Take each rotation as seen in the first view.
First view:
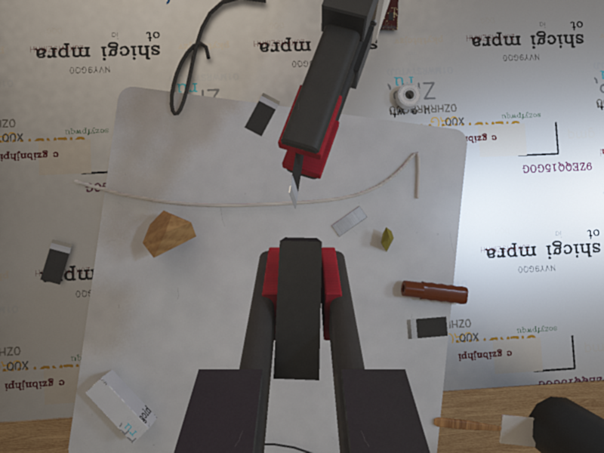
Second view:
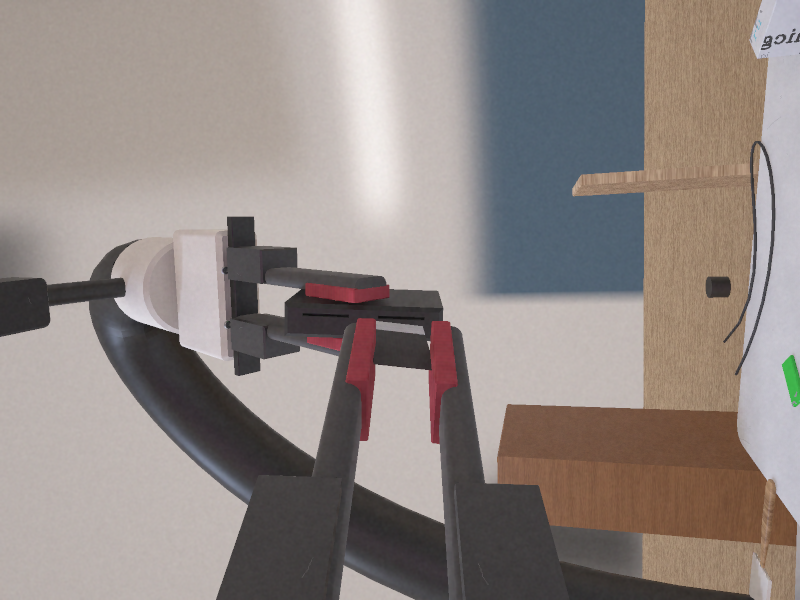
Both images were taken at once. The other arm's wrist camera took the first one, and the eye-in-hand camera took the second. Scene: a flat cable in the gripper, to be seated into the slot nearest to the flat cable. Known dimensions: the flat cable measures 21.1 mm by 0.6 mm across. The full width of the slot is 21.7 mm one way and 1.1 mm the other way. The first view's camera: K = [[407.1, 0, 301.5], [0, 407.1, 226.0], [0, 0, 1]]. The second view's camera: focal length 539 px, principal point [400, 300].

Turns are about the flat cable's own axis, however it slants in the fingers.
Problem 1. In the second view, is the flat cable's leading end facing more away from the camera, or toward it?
away
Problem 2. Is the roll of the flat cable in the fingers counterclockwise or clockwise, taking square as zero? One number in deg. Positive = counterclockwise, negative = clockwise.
6
